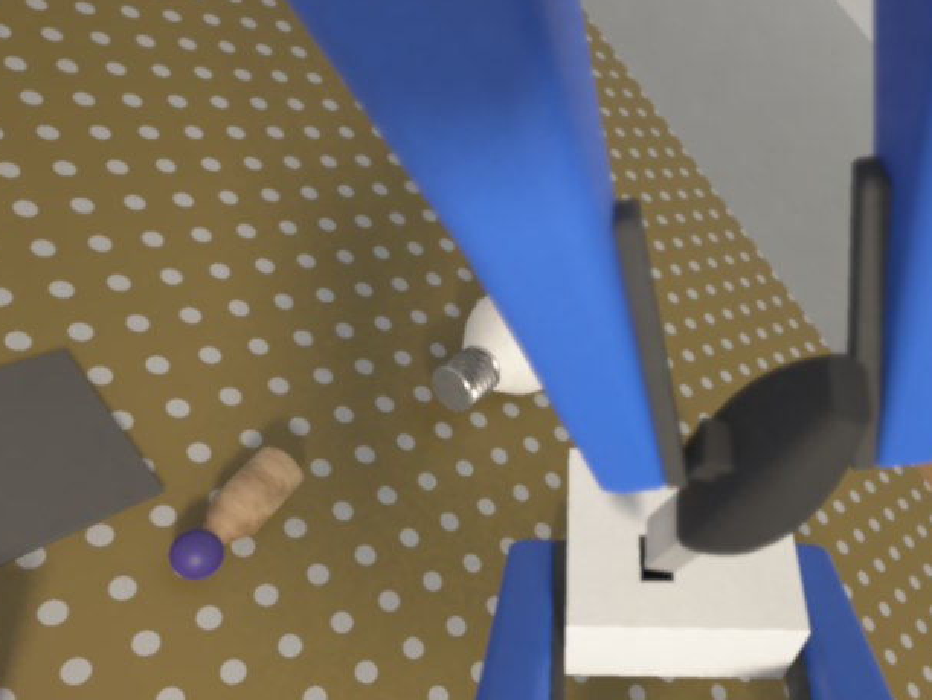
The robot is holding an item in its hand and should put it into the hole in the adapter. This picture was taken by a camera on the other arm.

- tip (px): (659, 546)
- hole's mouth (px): (656, 557)
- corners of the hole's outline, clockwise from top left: (639, 535), (670, 535), (673, 581), (641, 580)
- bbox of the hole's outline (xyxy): [639, 535, 673, 581]
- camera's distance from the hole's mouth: 10.6 cm
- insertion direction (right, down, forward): [0.00, 0.61, 0.80]
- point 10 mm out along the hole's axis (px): (664, 518)
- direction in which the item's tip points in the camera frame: [-0.27, 0.44, 0.86]
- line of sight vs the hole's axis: 28.7°
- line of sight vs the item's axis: 29.1°
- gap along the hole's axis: 5.8 mm
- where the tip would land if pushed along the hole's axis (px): (655, 568)
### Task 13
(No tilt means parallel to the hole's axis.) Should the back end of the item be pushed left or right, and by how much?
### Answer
Left, 17.4°
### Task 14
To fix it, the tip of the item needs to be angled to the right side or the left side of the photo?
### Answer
It needs to be angled to the right side.
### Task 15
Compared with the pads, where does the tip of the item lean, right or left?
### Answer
left
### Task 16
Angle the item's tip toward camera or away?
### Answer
toward
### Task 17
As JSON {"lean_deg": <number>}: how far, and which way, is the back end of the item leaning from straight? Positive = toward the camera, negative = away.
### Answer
{"lean_deg": 5.9}
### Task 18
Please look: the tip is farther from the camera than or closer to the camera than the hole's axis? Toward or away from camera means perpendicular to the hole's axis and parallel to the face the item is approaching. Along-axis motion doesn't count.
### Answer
closer
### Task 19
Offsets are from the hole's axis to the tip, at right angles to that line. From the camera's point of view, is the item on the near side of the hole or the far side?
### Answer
The near side.
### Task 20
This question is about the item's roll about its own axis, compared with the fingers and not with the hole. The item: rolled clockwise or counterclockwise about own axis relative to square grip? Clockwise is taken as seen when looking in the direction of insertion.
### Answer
clockwise
